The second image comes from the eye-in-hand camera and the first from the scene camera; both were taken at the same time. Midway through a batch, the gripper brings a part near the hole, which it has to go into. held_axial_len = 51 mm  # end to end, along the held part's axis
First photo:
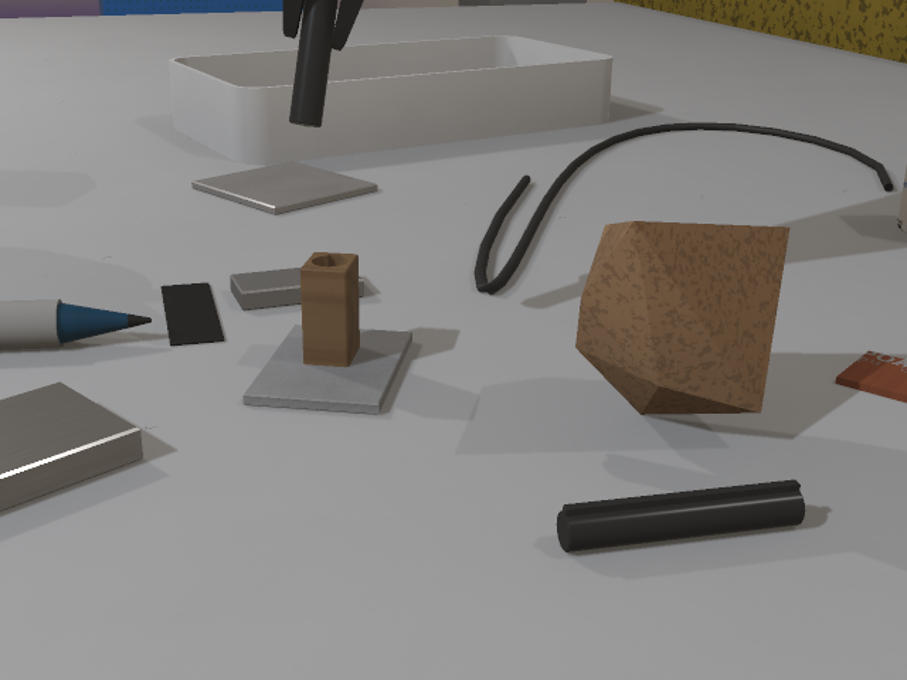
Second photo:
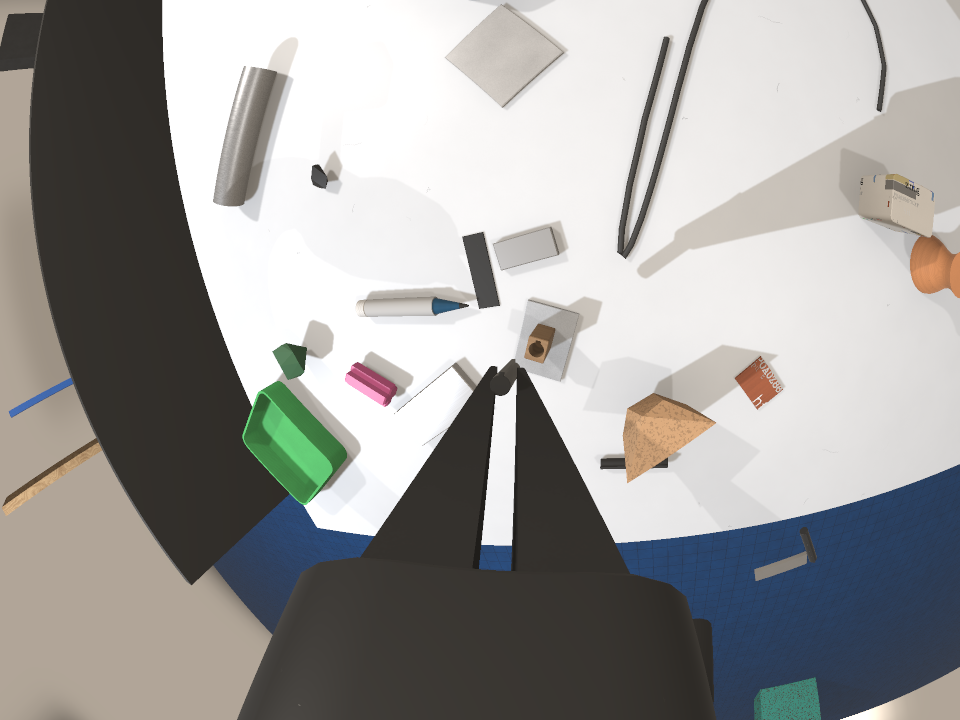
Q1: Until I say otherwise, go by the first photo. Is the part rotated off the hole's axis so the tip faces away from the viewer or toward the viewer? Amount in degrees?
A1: Toward, 16 degrees
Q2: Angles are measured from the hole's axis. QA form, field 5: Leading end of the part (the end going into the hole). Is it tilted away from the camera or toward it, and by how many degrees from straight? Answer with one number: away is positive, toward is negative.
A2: -16°
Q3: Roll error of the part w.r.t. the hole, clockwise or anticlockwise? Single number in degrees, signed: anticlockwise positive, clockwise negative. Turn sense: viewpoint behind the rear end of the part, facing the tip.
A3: +9
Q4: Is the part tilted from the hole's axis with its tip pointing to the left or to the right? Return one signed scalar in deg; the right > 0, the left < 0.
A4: -9
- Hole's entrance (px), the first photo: (329, 261)
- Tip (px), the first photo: (305, 124)
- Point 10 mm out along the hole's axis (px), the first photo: (328, 224)
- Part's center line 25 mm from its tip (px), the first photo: (318, 25)
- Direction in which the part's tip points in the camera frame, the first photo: [-0.14, 0.99, 0.09]
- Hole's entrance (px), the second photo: (536, 350)
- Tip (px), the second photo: (512, 369)
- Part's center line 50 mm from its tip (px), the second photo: (500, 385)
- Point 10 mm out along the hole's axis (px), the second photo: (532, 355)
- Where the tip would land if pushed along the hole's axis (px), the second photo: (527, 346)
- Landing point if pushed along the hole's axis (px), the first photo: (309, 259)
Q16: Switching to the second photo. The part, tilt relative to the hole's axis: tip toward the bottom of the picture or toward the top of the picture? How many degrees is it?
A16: Down, 16 degrees
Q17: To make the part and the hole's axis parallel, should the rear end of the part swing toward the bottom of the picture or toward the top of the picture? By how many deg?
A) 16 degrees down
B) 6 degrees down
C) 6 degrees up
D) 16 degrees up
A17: A
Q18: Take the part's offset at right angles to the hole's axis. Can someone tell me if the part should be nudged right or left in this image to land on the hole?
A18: It should be nudged right.
